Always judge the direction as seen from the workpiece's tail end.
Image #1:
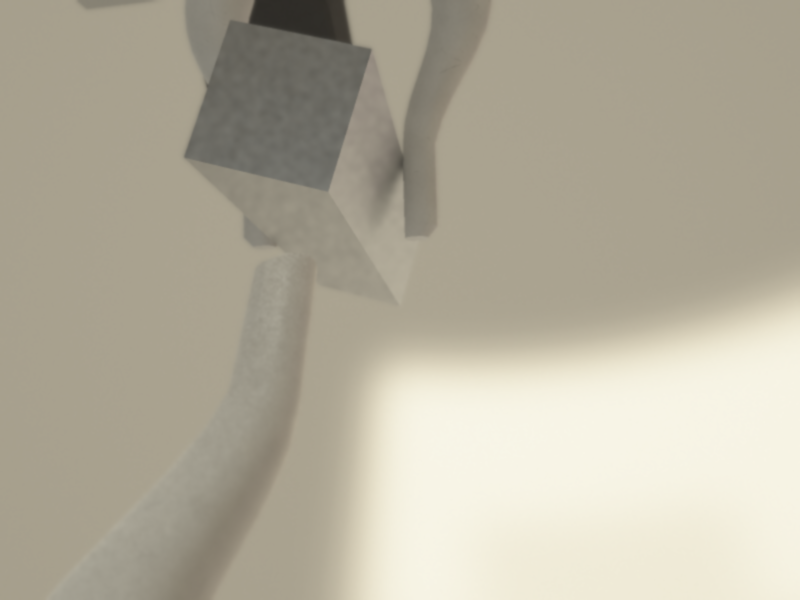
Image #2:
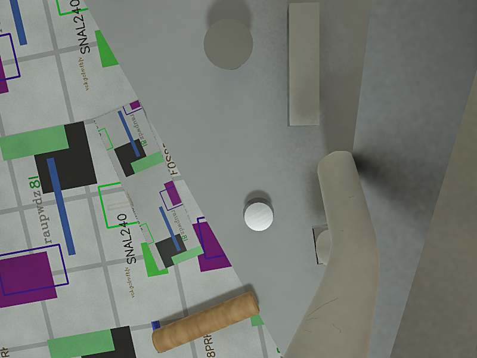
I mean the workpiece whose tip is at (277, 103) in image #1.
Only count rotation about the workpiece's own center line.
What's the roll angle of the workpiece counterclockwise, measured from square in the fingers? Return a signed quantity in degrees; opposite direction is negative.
17
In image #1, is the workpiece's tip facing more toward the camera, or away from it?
toward
